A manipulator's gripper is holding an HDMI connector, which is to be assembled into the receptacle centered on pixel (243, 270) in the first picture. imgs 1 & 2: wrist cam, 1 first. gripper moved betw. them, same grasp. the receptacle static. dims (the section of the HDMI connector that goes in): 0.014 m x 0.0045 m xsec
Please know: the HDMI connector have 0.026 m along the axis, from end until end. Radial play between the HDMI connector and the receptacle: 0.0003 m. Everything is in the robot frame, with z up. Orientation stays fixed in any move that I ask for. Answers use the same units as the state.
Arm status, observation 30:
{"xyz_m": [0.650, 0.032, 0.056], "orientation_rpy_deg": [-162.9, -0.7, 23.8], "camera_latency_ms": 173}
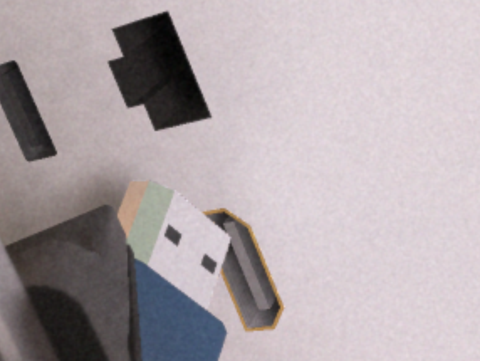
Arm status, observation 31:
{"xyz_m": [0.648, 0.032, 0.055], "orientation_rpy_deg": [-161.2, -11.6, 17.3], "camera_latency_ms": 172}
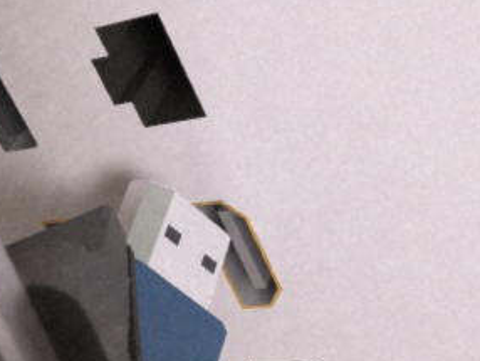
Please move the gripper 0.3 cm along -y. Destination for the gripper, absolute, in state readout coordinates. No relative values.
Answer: [0.648, 0.029, 0.055]
